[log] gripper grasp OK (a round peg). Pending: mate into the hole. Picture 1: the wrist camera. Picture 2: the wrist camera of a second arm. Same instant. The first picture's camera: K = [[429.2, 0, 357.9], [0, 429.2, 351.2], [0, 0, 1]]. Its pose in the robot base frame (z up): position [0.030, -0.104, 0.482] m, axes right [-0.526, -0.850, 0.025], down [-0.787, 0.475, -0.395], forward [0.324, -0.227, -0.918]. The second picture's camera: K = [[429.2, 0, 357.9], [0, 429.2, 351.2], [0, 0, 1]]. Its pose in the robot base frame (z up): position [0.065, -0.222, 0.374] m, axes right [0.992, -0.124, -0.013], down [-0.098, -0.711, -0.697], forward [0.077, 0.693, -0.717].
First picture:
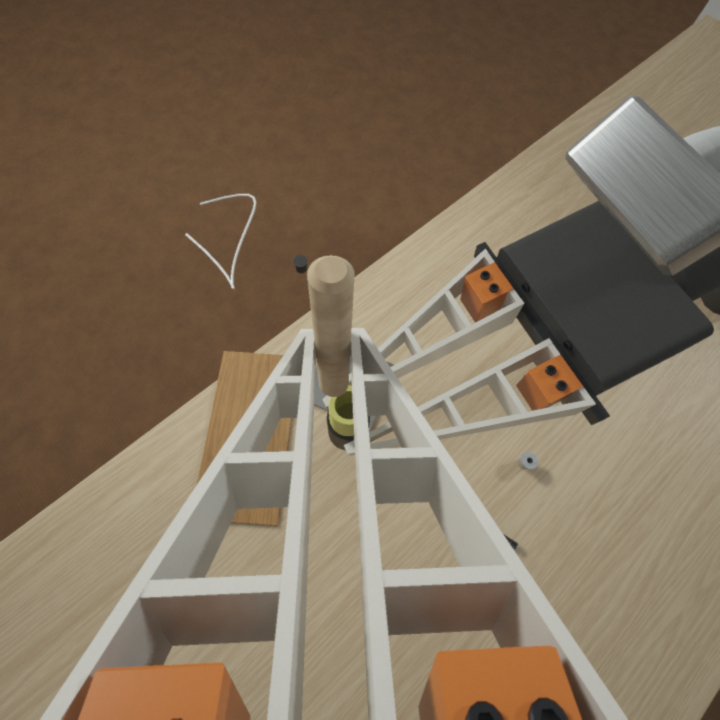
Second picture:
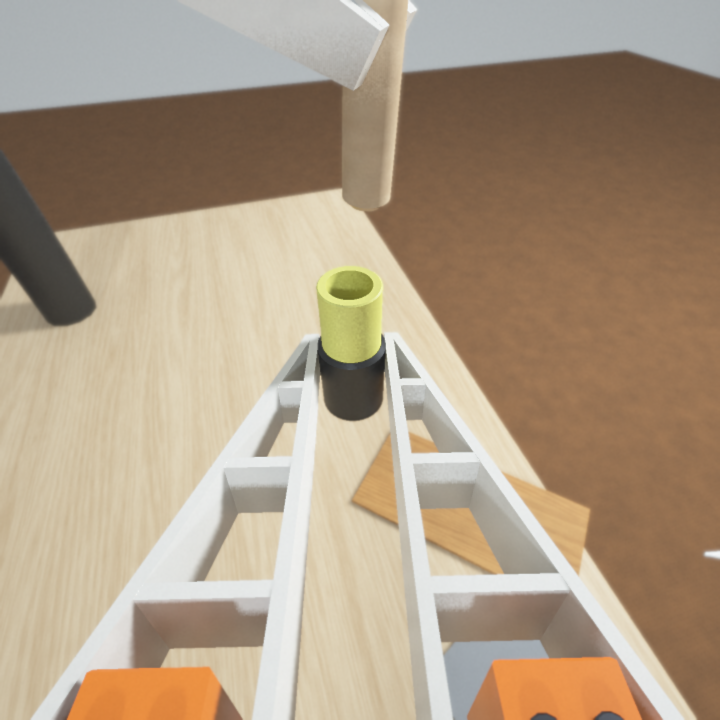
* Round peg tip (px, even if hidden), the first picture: (333, 384)
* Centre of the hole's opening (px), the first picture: (349, 404)
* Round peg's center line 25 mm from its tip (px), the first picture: (333, 356)
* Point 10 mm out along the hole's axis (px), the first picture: (349, 397)
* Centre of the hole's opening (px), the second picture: (349, 284)
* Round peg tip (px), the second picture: (365, 203)
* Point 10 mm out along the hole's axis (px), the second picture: (348, 252)
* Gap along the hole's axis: 20 mm
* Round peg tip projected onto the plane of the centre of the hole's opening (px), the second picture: (365, 273)
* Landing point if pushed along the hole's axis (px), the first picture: (334, 400)
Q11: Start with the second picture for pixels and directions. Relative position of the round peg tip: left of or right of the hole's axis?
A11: Right
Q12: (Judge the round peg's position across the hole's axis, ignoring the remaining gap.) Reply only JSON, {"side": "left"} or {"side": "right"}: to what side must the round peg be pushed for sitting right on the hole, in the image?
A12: {"side": "left"}
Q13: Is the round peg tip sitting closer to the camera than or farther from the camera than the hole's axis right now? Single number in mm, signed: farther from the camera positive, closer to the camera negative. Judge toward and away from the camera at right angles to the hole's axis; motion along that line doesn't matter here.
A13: 5
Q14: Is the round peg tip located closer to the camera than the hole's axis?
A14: No
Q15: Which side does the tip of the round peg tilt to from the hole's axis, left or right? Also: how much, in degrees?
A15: 2.6° left
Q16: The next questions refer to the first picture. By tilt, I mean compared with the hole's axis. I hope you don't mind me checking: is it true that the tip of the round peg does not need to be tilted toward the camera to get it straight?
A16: Yes
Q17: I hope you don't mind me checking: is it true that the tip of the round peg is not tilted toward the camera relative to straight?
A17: No
